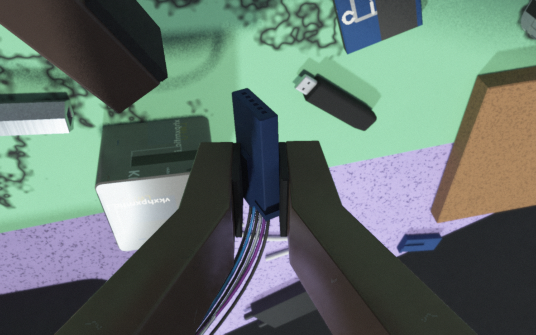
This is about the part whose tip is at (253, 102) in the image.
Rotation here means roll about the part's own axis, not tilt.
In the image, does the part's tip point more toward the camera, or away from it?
Toward
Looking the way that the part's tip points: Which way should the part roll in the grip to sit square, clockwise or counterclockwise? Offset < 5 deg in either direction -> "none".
Counterclockwise
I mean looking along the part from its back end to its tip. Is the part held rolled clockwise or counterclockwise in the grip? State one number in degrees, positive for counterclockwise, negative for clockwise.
-26.5
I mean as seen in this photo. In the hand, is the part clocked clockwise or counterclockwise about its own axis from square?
Counterclockwise
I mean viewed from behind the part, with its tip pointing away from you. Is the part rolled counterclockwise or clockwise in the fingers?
Clockwise
